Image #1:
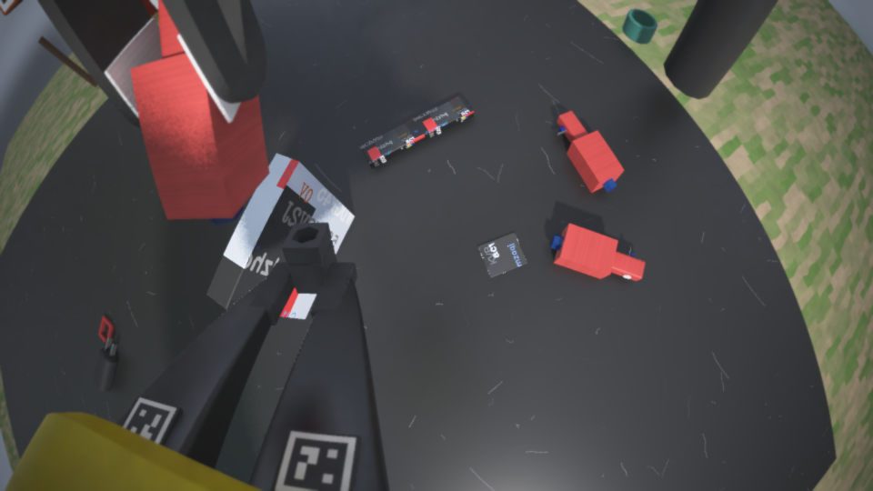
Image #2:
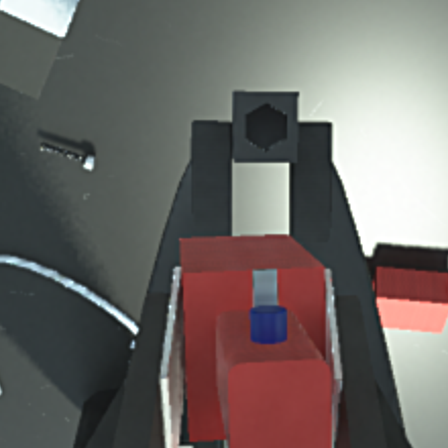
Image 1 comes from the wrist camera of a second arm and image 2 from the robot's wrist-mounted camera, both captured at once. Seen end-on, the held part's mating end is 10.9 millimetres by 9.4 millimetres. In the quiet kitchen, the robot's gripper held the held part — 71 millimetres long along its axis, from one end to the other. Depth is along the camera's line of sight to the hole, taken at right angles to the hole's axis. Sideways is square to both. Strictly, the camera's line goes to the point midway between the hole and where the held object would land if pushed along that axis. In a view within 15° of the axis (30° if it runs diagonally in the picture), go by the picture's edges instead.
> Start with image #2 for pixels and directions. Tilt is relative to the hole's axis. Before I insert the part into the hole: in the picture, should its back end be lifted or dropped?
Dropped
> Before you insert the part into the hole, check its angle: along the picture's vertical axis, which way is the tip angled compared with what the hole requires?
Down
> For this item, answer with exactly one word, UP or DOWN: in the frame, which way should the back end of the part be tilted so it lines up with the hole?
DOWN
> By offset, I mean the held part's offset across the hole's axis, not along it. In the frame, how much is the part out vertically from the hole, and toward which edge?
32 mm, toward the bottom edge
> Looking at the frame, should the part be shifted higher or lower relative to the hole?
Higher
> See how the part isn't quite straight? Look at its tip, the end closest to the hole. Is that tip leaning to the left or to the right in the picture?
Left
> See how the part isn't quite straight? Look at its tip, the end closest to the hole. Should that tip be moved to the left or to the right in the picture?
Right
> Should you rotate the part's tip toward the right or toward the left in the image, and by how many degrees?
Toward the right, 3°
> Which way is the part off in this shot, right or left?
It's off to the left.
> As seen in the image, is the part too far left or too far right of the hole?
Too far left
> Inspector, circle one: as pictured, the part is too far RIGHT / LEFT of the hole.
Left
